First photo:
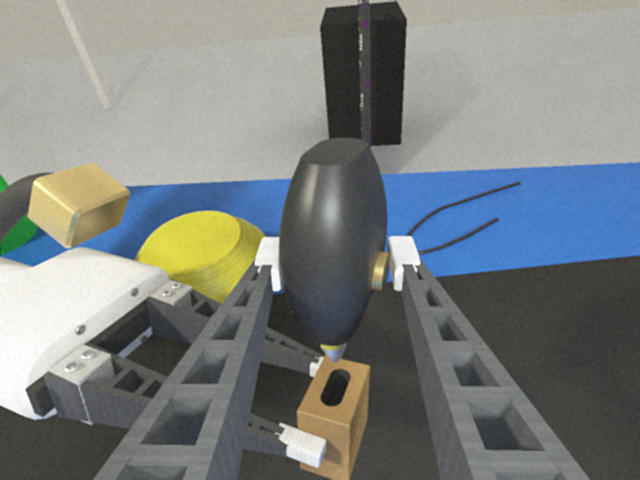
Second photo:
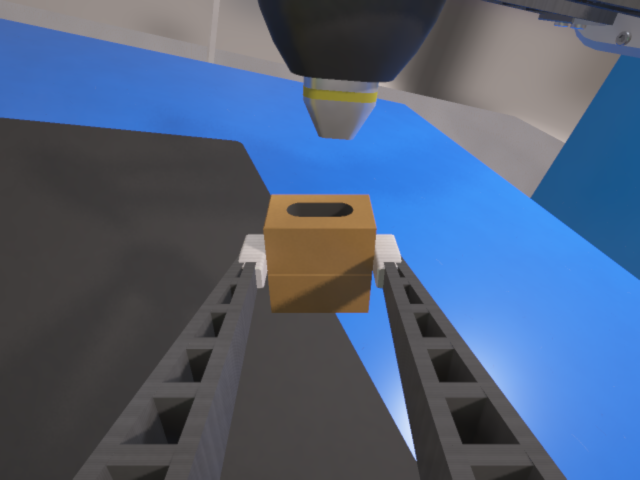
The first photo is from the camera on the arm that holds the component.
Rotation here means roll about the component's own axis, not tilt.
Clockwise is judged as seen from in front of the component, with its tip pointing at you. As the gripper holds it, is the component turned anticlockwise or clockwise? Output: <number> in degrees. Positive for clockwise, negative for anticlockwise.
-19
